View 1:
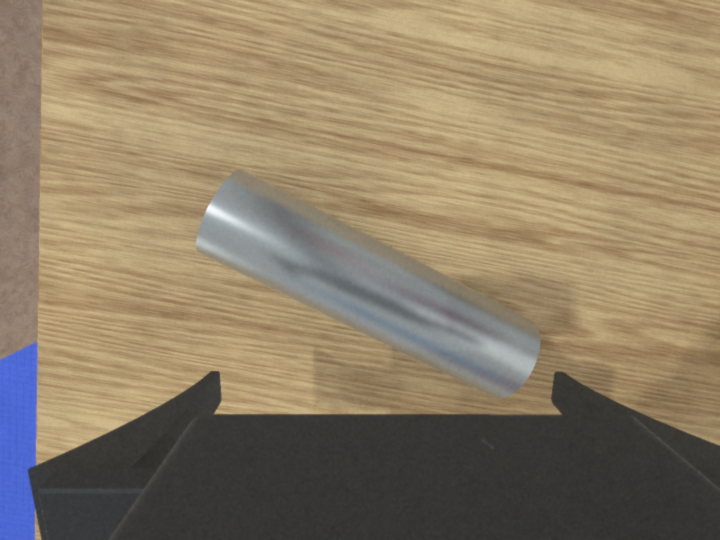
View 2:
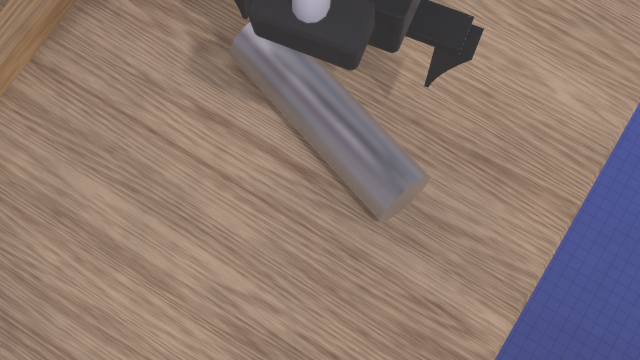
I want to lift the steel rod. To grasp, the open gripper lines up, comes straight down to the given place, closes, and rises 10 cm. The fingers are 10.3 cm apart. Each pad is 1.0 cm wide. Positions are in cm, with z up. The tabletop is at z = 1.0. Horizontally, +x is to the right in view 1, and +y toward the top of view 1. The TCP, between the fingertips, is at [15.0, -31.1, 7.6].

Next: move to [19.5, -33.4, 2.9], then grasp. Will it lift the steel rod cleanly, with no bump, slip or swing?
No.
